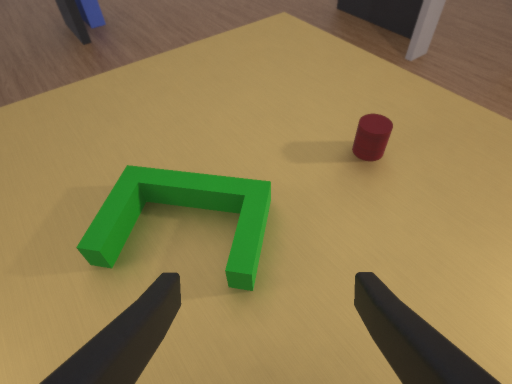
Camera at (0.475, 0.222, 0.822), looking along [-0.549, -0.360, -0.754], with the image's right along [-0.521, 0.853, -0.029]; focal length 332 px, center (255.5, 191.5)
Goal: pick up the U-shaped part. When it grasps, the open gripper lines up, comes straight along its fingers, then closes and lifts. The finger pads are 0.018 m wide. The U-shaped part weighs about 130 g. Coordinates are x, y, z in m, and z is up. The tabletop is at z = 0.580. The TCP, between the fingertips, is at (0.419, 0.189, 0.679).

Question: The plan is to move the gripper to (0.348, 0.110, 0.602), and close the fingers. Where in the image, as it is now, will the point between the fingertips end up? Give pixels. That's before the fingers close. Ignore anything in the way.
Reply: (228, 215)

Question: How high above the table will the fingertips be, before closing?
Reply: 0.022 m

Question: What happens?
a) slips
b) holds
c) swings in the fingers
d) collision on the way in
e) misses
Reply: b

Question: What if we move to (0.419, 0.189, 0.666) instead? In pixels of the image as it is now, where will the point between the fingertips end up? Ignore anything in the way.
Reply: (266, 302)

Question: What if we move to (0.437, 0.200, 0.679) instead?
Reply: (268, 339)

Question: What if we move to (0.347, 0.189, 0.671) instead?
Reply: (328, 197)

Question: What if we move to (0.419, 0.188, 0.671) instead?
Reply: (265, 296)

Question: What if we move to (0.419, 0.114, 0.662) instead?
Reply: (155, 240)

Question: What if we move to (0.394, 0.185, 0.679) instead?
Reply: (286, 245)
